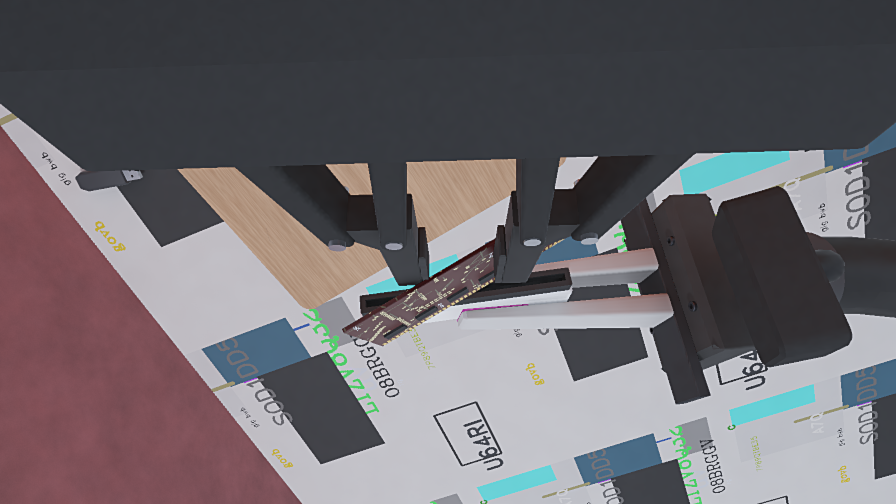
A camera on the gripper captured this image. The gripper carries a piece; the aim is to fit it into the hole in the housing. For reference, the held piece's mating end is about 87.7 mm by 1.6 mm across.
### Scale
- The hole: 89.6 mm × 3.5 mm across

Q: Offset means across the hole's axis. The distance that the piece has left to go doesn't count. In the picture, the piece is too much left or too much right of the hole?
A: Too much right
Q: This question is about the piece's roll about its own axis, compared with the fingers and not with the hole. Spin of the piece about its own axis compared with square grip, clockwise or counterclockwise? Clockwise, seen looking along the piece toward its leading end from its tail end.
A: Counterclockwise
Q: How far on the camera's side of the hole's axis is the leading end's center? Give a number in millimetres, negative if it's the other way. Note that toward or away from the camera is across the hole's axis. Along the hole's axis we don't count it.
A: 6
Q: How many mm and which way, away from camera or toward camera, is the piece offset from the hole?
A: 6 mm toward the camera.
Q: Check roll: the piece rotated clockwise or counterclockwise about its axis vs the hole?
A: Counterclockwise
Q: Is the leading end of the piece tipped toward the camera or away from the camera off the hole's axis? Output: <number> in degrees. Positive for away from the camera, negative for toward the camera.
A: 9
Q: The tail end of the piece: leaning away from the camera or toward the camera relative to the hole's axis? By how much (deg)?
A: Toward, 9°
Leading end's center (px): [474, 290]
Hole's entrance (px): [465, 290]
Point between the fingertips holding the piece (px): [461, 269]
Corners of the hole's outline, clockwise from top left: [366, 299], [563, 273], [565, 280], [366, 307]
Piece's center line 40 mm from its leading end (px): [459, 267]
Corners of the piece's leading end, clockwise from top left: [385, 340], [561, 236], [563, 240], [387, 343]
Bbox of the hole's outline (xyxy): [366, 273, 565, 307]
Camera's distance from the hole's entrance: 23.8 cm
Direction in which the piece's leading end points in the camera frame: [0.17, 0.27, 0.95]
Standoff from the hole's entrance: 17 mm
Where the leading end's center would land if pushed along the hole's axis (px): [473, 304]
